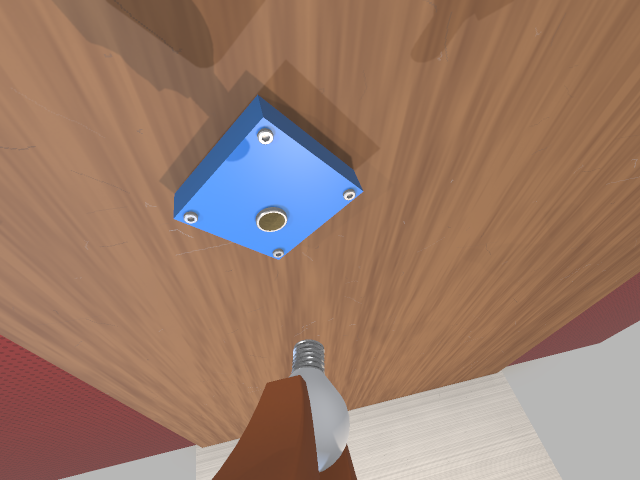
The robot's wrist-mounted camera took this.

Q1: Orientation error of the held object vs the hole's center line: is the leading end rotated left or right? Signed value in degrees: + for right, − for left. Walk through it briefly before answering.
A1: Leading end at (308, 348)
10 mm back along its center line: (308, 372)
If it were straight, that would be at (314, 374)
The difference has a component of 6.0 px left
At about 2.81 px/mm, that's 6.0 / 2.81 = 2.1 mm
Its rear end leans asin(2.1 / 10) = 12° that way, so its leading end points right
So: 12
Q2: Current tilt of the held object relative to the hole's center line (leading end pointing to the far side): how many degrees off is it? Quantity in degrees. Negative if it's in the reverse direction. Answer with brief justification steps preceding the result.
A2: Leading end at (308, 348)
10 mm back along its center line: (308, 372)
If it were straight, that would be at (314, 374)
The difference has a component of 2.4 px to the near side
At about 0.85 px/mm, that's 2.4 / 0.85 = 2.8 mm
Its rear end leans asin(2.8 / 10) = 16° that way, so its leading end points to the far side
So: 16
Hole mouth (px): (272, 221)
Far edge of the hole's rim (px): (273, 230)
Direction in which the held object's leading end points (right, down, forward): [0.01, -0.59, 0.80]
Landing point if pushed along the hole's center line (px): (279, 218)
